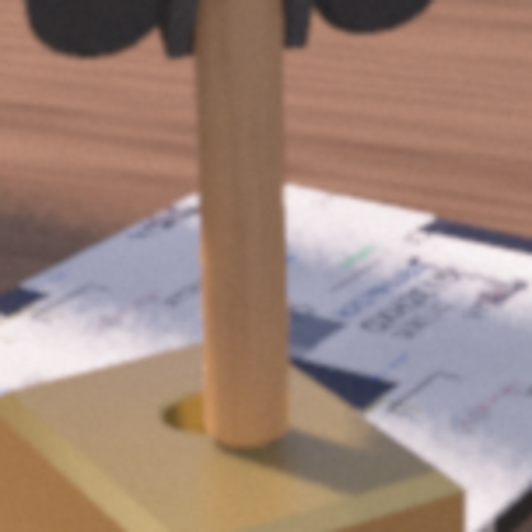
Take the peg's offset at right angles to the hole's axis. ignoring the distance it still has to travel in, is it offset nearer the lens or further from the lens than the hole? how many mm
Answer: nearer the lens, 4 mm
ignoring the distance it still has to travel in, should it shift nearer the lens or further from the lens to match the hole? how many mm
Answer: further from the lens, 4 mm
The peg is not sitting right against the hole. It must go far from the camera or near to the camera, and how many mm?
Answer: Far from the camera, by 4 mm.
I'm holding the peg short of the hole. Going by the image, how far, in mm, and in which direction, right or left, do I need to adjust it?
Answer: 2 mm, left
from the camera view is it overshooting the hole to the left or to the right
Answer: to the right
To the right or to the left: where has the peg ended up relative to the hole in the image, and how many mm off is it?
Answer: To the right, 2 mm
